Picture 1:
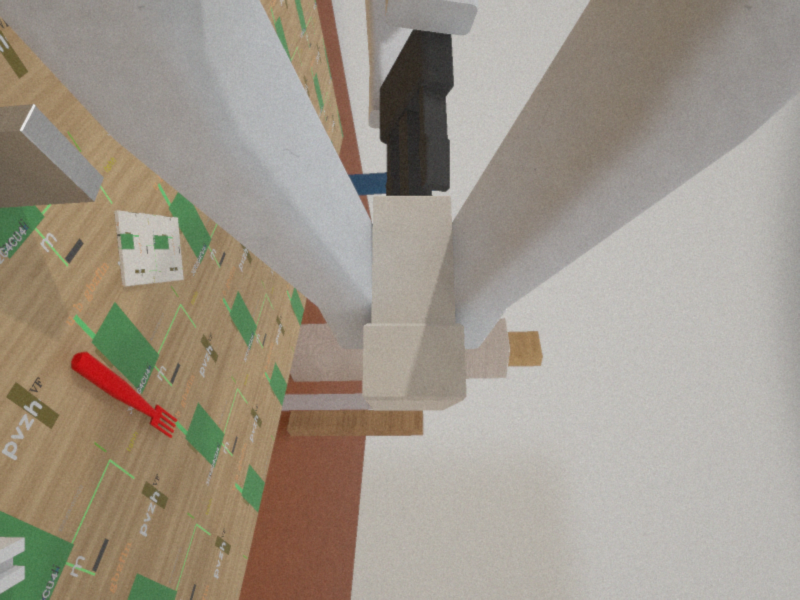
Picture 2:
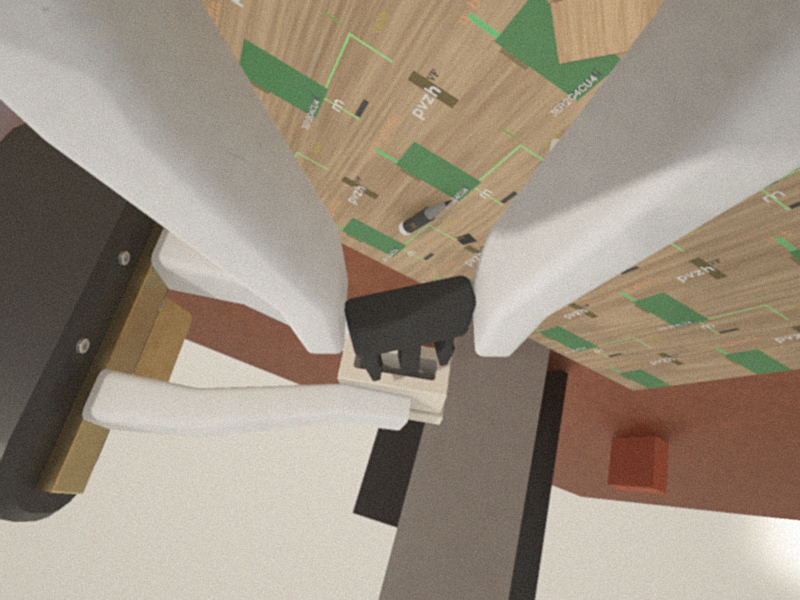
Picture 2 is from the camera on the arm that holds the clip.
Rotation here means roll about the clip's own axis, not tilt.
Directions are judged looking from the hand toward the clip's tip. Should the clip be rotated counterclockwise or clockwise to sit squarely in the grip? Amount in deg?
Clockwise, 14°

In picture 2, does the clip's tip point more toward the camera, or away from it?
Away
